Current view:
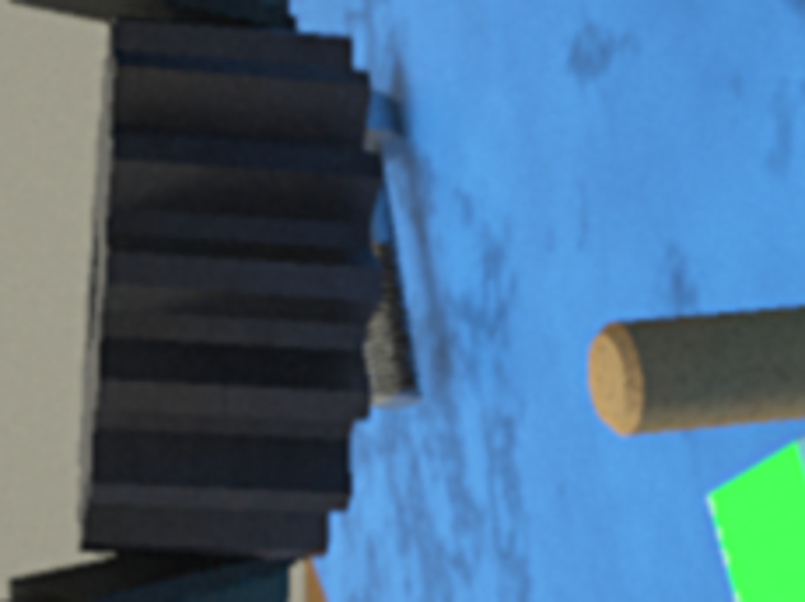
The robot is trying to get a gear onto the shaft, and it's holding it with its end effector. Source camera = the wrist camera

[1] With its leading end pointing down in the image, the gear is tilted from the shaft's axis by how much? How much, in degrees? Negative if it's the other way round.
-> 8
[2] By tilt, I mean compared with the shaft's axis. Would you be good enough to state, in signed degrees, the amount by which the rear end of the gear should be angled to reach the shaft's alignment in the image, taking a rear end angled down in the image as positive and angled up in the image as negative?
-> +8°
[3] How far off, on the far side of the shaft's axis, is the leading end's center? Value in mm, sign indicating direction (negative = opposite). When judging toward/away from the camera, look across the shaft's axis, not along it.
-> -8.4
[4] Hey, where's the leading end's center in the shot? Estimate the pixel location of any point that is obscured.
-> (317, 297)
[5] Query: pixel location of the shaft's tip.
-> (605, 379)
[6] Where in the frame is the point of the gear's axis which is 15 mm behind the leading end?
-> (151, 287)
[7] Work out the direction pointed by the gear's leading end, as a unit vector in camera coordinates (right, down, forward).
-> [0.99, 0.06, 0.12]
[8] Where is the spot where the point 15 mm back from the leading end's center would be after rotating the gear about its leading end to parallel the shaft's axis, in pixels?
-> (151, 310)
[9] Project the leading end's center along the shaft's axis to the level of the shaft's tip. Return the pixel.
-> (630, 271)
